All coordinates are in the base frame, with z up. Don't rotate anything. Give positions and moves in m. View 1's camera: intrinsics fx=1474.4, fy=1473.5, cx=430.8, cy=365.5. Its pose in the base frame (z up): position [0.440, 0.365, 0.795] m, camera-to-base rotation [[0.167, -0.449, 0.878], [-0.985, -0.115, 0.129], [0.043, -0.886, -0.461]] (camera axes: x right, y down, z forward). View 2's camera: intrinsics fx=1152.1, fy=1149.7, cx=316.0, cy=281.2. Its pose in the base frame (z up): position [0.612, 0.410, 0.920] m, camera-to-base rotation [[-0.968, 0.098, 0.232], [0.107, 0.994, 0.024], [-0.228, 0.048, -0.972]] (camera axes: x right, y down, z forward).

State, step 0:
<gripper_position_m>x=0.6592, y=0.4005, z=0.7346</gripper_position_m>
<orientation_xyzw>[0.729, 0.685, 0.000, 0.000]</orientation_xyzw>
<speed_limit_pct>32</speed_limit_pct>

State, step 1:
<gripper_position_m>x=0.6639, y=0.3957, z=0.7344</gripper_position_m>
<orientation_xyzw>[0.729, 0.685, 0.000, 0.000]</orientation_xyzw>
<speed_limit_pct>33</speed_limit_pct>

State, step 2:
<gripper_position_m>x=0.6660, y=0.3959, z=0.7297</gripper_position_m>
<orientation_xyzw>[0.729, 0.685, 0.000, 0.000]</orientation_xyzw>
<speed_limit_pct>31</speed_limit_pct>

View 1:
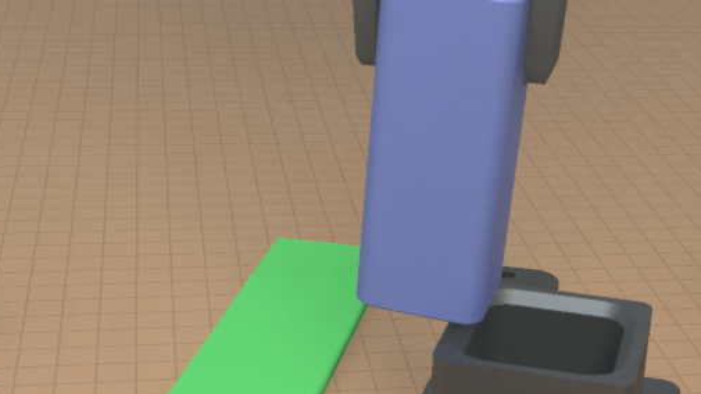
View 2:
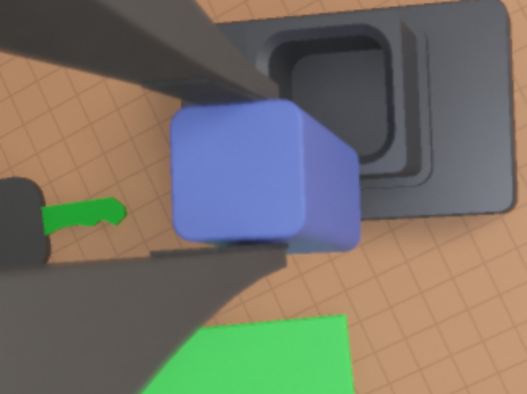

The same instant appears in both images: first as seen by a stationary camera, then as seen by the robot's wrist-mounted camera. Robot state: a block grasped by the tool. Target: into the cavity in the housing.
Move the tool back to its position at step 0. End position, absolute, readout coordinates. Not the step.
x=0.6592, y=0.4005, z=0.7346

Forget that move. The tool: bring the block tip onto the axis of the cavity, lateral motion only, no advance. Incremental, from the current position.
x=-0.0054, y=-0.0208, z=0.0000
